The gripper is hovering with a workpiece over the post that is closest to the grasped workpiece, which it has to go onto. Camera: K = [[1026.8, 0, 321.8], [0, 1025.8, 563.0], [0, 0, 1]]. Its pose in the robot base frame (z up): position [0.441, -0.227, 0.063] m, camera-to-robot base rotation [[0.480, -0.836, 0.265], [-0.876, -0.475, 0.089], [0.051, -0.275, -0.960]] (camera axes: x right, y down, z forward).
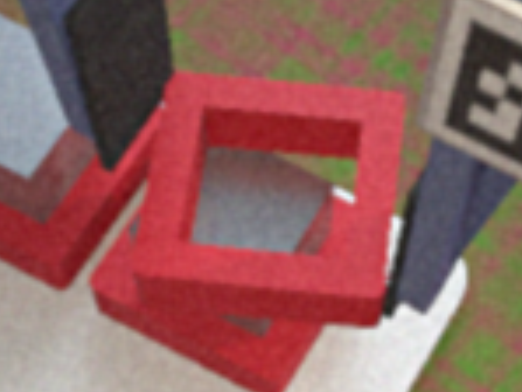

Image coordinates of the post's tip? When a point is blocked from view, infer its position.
[233, 206]
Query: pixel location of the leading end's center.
[274, 217]
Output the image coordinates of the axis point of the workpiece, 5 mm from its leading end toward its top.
[273, 193]
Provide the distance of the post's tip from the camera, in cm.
14.8 cm
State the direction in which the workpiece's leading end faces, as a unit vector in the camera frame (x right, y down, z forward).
[0.00, 0.31, 0.95]
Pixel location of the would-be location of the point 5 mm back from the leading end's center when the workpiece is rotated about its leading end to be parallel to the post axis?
[274, 194]
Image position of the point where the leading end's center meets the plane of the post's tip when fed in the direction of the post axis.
[274, 224]
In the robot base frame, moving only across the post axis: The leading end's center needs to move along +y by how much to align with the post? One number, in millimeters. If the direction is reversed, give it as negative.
6.2
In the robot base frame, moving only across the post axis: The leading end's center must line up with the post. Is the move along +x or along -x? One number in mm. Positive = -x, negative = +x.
0.5
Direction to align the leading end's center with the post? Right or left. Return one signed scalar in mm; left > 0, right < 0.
5.5
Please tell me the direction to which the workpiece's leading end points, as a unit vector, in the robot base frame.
[-0.01, -0.06, -1.00]
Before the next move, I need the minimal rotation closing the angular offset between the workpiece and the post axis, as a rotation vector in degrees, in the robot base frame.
[4, -1, 0]
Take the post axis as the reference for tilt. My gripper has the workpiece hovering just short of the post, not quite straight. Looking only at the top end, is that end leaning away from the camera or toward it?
Away from the camera.
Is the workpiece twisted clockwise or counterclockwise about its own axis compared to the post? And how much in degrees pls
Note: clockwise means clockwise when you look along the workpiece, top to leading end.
Counterclockwise, 22°
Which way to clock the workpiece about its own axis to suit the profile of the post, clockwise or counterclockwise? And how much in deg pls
Clockwise, 22°
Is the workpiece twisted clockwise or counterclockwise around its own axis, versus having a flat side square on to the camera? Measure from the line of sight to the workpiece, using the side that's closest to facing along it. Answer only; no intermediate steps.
Clockwise
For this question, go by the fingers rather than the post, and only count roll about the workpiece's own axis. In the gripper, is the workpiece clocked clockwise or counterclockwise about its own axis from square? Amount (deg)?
Counterclockwise, 22°
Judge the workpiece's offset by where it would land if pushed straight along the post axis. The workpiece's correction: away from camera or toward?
Away from the camera.
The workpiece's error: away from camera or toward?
Toward the camera.
